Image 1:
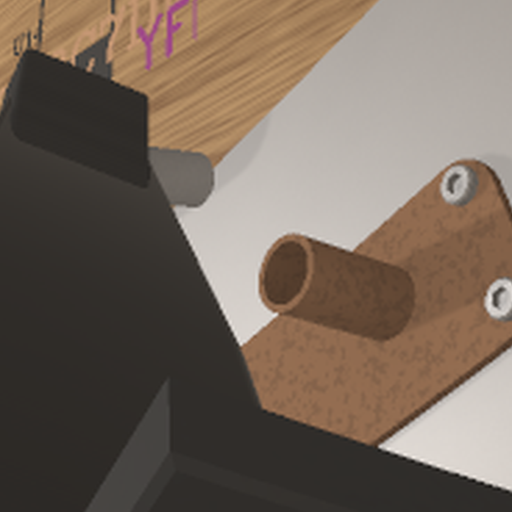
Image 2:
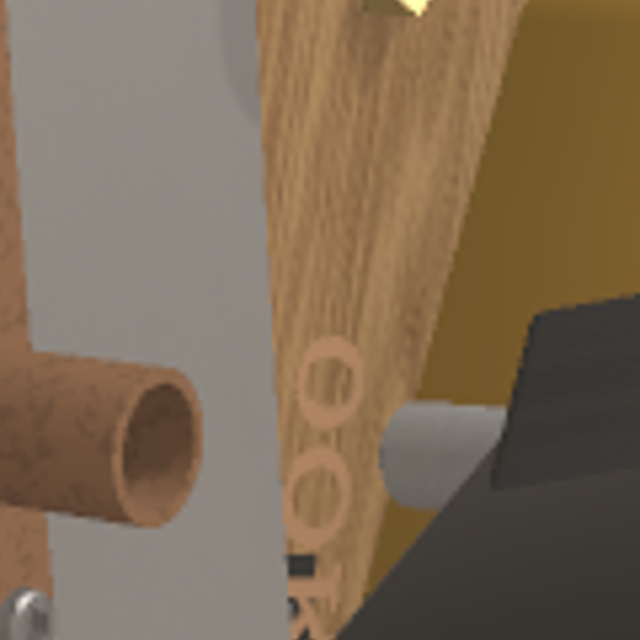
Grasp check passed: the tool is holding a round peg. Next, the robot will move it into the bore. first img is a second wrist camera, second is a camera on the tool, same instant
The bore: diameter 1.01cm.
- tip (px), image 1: (200, 180)
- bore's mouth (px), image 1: (285, 272)
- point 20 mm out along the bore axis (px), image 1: (182, 240)
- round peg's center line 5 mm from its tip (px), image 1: (173, 177)
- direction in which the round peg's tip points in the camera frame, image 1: [0.85, 0.13, 0.52]
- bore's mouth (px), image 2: (159, 448)
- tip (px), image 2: (406, 453)
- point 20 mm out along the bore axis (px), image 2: (384, 480)
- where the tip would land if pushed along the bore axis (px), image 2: (240, 431)
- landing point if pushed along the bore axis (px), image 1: (276, 206)

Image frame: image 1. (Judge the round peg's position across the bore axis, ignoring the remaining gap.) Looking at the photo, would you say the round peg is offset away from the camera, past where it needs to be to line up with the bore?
Yes

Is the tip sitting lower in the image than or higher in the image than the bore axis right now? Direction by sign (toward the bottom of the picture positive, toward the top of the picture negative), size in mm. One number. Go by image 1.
-9.3

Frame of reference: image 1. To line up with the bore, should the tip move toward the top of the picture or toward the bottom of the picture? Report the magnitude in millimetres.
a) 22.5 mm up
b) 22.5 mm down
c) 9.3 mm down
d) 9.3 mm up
c

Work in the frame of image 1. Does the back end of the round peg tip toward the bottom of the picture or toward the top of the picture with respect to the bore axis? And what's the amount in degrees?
down, 10°

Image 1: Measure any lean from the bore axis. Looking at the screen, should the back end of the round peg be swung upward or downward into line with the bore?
upward
